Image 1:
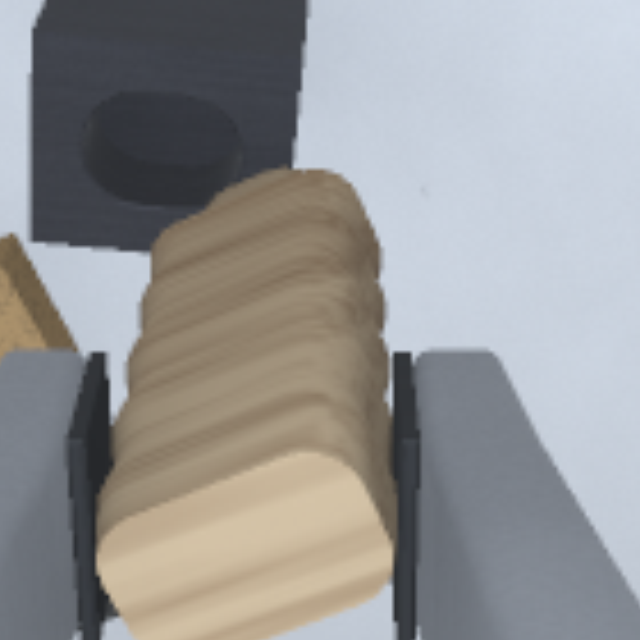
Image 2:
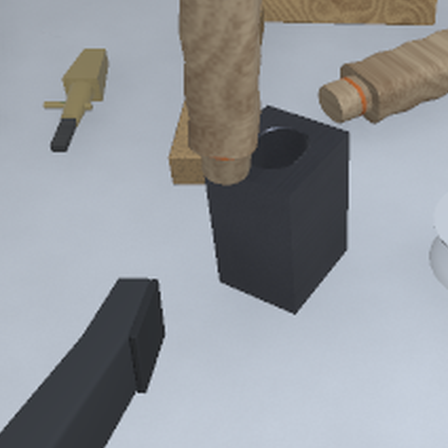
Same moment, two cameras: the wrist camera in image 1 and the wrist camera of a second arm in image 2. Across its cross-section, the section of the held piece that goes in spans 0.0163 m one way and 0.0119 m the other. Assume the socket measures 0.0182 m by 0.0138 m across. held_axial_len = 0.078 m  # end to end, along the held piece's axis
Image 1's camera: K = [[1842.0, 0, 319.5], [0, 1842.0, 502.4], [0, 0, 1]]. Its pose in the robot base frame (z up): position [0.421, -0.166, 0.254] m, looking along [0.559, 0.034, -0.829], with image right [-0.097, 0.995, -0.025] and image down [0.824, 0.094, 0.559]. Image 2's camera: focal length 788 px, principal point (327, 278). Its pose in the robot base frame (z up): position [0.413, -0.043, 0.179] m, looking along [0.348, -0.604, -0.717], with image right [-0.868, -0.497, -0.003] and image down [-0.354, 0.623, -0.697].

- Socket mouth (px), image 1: (162, 153)
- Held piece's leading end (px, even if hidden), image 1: (269, 221)
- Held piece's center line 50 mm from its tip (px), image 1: (256, 408)
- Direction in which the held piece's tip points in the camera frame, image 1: [0.00, -0.48, 0.88]
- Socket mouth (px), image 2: (277, 147)
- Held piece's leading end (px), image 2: (226, 163)
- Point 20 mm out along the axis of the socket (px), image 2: (273, 79)
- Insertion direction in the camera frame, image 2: [0.00, 0.70, 0.72]
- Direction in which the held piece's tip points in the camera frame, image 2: [-0.07, 0.65, 0.76]
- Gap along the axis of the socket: 1 mm
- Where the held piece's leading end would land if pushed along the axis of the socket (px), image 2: (227, 166)
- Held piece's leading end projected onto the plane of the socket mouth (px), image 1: (269, 218)
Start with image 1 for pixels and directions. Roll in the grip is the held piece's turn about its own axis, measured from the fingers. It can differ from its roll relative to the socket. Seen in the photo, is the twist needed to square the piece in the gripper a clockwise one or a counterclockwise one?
It's a clockwise twist.
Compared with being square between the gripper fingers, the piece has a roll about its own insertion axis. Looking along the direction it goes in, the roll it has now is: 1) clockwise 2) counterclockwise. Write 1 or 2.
2
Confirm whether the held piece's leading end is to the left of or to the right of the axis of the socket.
Right
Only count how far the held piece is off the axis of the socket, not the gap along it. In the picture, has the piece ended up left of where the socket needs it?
No
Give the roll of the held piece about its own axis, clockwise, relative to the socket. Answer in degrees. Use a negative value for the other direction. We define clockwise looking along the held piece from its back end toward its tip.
-29
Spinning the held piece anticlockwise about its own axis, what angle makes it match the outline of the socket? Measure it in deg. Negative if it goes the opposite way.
-29
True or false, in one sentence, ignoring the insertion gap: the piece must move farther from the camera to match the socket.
False, it must not move farther from the camera.
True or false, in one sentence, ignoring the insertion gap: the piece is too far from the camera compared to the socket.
True, it is too far from the camera.
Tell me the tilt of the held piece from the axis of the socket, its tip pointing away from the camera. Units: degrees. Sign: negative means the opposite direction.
5
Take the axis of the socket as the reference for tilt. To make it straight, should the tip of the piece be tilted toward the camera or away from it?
The tip should be tilted 5° toward the camera.
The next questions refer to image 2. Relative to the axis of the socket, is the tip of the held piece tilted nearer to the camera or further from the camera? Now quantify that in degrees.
Further, 4°
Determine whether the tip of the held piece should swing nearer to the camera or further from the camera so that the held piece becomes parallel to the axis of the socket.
Nearer
